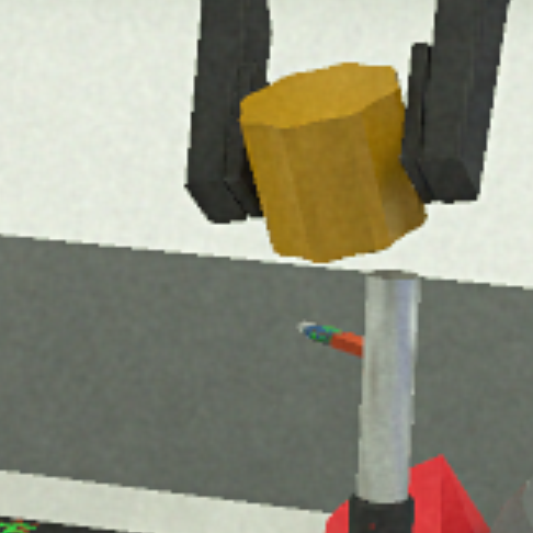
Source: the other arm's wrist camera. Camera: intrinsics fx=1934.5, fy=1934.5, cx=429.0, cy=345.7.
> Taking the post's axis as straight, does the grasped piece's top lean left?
yes
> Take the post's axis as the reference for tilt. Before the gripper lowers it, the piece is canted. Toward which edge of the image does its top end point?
Left
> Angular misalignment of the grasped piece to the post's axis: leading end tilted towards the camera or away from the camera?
away
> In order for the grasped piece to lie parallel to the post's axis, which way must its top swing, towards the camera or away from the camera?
away
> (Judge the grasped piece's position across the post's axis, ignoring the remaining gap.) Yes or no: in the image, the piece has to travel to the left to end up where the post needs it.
No
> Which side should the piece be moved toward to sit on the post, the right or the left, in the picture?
right
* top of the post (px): (393, 274)
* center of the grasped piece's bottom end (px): (349, 227)
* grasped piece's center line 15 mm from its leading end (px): (323, 113)
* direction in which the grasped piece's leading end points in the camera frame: [0.19, 0.87, 0.45]
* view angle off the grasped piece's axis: 67 deg
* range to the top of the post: 23.7 cm
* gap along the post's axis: 5 mm
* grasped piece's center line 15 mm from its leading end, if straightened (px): (355, 104)
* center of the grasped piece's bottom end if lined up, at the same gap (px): (395, 231)
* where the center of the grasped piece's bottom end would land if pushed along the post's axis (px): (347, 269)
